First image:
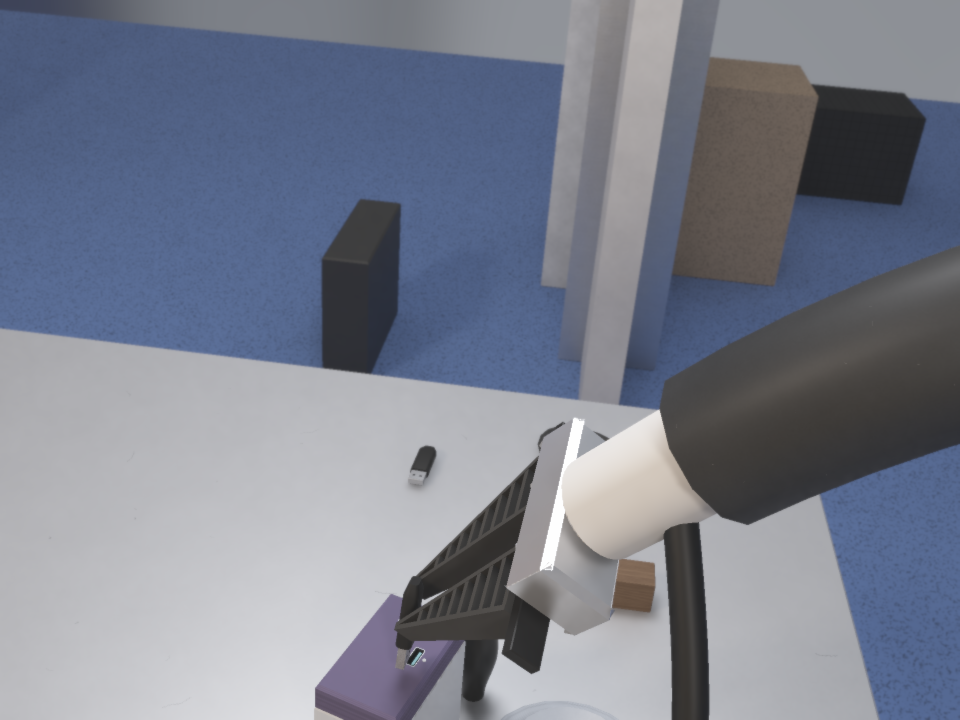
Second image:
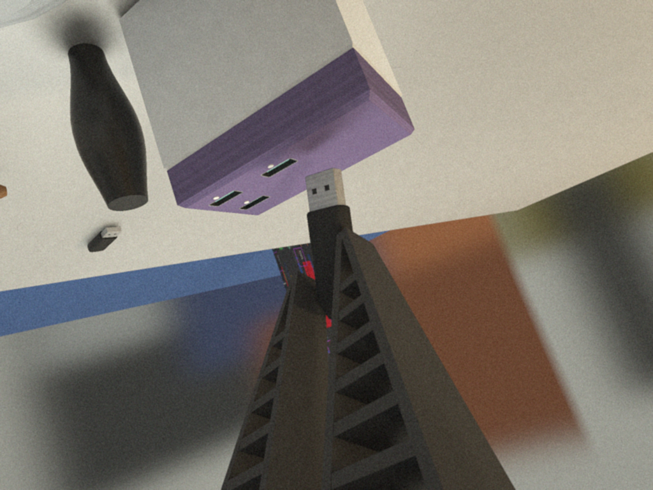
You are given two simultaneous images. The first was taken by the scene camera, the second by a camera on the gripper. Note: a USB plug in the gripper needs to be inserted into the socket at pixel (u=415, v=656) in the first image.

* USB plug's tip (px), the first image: (402, 662)
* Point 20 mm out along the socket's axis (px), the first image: (416, 628)
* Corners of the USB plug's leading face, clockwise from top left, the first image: (401, 655), (409, 657), (403, 670), (394, 668)
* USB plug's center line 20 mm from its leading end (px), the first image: (407, 628)
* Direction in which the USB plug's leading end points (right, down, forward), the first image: [-0.16, 0.94, 0.29]
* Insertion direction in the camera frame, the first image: [-0.06, 0.86, 0.50]
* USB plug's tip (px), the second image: (322, 172)
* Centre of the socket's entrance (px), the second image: (279, 168)
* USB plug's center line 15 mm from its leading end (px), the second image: (328, 218)
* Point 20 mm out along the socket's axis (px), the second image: (298, 221)
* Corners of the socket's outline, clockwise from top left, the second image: (260, 175), (289, 158), (297, 160), (269, 177)
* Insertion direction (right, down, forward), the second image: [-0.33, -0.93, 0.17]
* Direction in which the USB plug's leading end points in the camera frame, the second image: [-0.13, -0.99, 0.06]
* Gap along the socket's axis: 8.9 mm
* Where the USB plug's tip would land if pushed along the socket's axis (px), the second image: (313, 148)
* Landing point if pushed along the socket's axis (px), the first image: (401, 675)
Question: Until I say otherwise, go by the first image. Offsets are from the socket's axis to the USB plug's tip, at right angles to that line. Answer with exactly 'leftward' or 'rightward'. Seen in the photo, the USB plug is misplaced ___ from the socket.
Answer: leftward
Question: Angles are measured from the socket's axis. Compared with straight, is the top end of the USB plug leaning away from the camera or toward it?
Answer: Away
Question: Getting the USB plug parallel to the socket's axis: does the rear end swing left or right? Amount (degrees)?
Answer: 6 degrees left
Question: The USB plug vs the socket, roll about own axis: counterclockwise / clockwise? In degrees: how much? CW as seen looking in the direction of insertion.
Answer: 12 degrees counterclockwise
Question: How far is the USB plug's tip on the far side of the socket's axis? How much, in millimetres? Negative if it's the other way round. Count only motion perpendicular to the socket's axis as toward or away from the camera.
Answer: -12.9
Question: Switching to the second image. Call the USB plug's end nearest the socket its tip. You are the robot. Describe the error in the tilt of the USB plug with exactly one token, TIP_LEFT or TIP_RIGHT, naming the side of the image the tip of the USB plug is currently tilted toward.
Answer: TIP_RIGHT
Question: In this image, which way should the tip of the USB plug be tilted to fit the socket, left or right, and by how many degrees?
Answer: Left, 12 degrees
